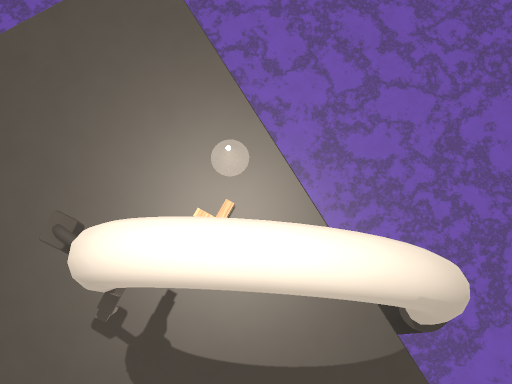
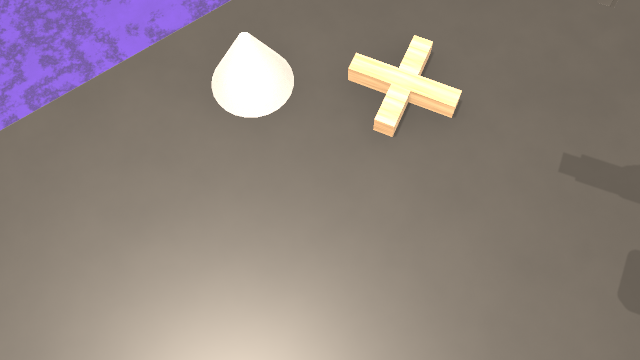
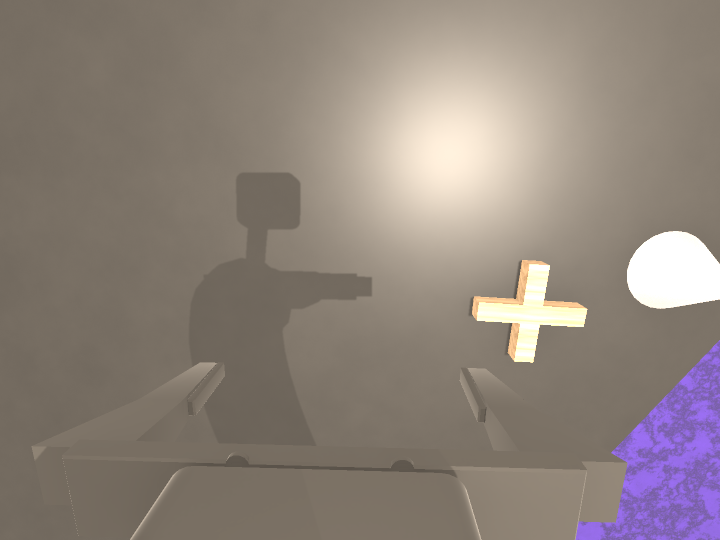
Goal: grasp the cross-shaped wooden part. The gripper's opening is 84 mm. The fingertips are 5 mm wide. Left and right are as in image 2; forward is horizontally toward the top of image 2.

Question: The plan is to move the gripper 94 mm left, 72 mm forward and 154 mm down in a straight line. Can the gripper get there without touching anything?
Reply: Yes.
